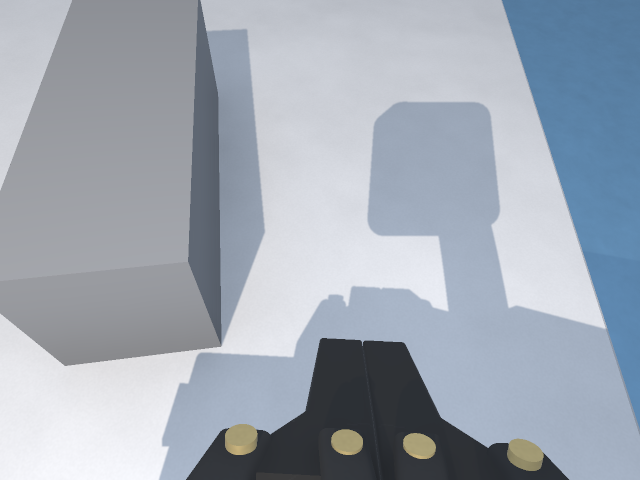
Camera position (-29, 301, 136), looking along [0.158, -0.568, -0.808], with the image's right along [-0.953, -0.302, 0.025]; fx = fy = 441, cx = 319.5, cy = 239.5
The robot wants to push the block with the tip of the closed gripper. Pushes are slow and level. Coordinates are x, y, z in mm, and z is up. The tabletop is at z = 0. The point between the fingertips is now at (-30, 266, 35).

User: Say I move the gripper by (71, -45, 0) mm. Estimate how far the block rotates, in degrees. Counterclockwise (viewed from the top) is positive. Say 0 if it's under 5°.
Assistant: -14

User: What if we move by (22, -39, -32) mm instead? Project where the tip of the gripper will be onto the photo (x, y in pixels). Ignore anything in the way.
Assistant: (316, 288)

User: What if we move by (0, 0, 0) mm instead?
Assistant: (360, 384)
